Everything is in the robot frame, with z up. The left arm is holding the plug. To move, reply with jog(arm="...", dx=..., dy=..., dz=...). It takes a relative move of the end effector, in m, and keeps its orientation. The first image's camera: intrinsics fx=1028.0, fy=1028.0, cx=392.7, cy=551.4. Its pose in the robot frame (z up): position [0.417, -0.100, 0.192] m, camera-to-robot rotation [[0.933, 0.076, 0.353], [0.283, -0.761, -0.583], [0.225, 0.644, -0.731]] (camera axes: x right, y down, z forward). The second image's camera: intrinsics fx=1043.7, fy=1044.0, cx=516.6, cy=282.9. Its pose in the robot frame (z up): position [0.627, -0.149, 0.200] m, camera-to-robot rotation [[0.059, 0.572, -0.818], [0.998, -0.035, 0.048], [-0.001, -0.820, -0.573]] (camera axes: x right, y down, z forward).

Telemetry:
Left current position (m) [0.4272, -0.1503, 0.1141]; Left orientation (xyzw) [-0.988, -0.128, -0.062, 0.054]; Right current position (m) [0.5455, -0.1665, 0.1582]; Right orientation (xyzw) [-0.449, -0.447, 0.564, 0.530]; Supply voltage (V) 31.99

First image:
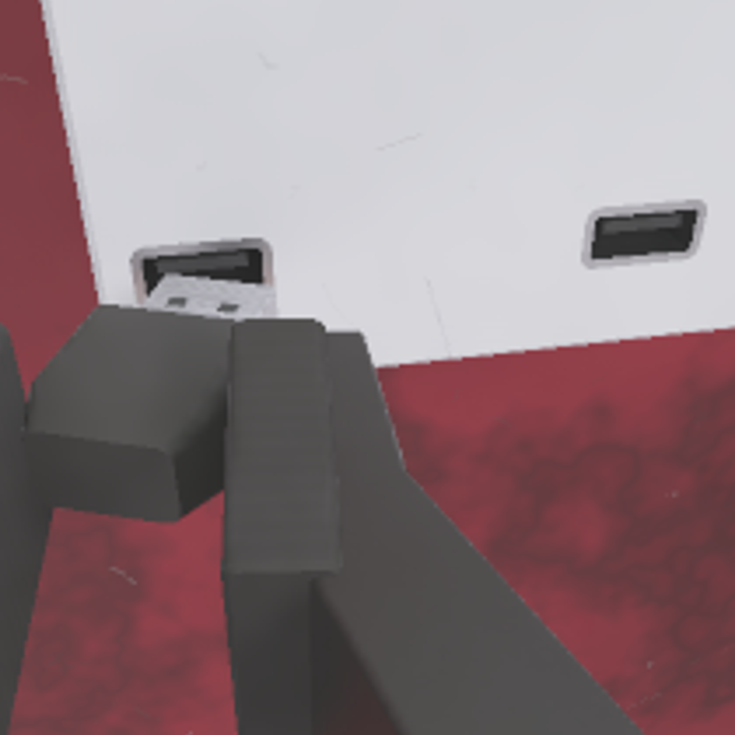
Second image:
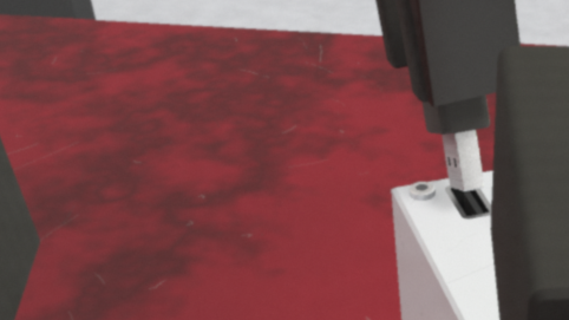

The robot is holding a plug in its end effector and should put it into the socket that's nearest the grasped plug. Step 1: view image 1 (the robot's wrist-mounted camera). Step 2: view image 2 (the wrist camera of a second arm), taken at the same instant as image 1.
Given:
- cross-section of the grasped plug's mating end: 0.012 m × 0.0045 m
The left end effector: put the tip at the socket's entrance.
jog(arm="left", dx=-0.0017, dy=0.0005, dz=-0.0041)
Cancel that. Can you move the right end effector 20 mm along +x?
jog(arm="right", dx=0.0200, dy=0.0000, dz=0.0000)
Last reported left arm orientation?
[-0.988, -0.128, -0.062, 0.054]
